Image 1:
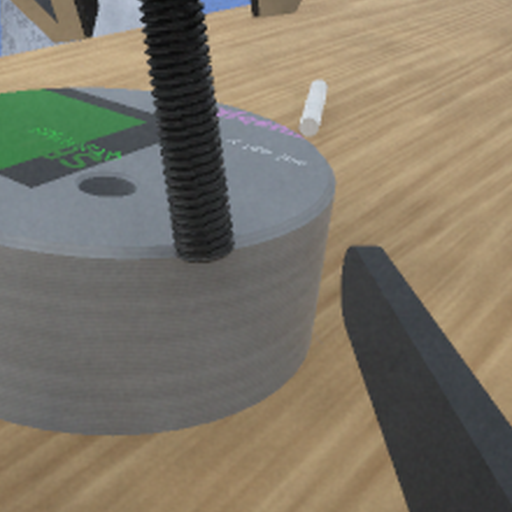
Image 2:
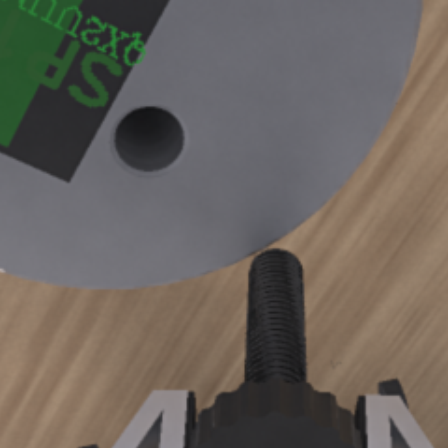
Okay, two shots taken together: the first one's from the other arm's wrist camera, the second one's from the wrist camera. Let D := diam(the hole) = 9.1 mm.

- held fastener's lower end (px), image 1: (205, 250)
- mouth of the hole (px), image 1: (107, 183)
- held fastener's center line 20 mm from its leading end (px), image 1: (184, 103)
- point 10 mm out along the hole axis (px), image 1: (110, 122)
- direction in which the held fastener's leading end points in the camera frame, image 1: [0.16, 0.92, 0.36]
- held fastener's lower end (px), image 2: (275, 270)
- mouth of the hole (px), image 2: (150, 141)
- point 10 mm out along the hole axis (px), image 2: (158, 175)
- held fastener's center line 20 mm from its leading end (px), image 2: (275, 352)
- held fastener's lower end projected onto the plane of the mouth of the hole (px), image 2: (274, 267)
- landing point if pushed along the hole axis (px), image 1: (204, 256)

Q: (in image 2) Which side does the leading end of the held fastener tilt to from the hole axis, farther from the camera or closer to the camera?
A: farther

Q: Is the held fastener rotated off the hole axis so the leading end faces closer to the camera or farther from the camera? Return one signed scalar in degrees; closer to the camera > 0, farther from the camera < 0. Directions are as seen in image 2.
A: -3

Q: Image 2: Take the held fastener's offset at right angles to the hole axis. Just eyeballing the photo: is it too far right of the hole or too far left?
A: It's too far right.

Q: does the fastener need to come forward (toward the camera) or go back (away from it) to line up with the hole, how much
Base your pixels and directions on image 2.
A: forward, 25 mm

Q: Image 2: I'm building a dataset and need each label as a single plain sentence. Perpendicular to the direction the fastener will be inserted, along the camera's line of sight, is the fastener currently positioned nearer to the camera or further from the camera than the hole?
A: It is positioned further from the camera.

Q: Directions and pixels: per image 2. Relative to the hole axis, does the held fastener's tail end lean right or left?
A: left

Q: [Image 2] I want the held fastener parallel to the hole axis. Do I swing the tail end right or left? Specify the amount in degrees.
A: 12 degrees right
